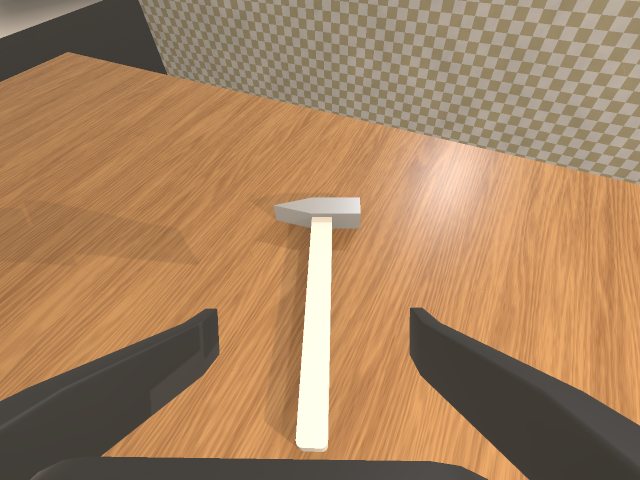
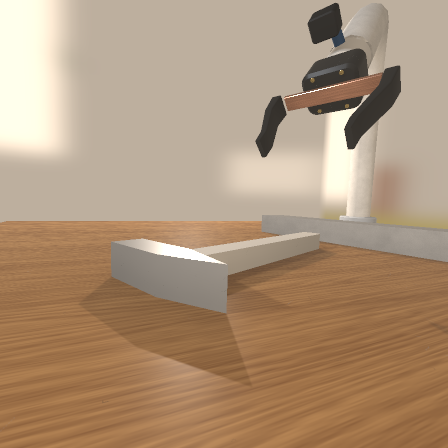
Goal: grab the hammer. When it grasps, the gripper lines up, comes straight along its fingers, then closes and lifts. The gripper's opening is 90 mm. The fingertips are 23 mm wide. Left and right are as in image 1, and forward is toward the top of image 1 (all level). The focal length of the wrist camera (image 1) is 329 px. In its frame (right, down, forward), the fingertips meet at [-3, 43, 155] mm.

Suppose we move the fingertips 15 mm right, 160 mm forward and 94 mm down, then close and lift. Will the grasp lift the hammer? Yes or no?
Yes

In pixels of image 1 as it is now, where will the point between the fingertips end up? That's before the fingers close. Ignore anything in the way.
[335, 217]

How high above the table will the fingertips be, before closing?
18 mm

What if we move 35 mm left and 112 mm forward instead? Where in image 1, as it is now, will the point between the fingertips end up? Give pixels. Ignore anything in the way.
[264, 177]

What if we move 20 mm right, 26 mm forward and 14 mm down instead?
[350, 296]
